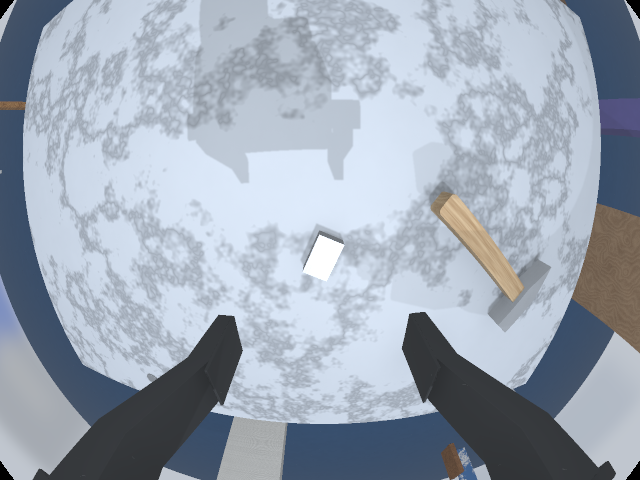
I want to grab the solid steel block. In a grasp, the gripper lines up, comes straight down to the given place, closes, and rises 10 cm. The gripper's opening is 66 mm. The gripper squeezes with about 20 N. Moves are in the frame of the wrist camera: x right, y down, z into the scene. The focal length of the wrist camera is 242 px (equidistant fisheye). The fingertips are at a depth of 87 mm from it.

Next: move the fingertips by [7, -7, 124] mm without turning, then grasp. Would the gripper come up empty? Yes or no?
No

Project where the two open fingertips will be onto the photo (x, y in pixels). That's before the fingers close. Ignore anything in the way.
[291, 274] and [365, 273]

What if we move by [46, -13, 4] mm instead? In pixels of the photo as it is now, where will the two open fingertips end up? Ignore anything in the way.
[356, 302] and [492, 290]

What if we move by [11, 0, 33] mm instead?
[278, 312] and [403, 308]

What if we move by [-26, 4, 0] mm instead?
[185, 335] and [340, 344]

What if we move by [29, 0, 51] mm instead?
[314, 303] and [420, 298]

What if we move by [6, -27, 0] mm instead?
[250, 269] and [424, 265]

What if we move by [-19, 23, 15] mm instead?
[217, 361] and [351, 366]

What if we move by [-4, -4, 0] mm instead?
[227, 324] and [395, 323]

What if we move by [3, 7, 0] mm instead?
[247, 350] and [410, 346]
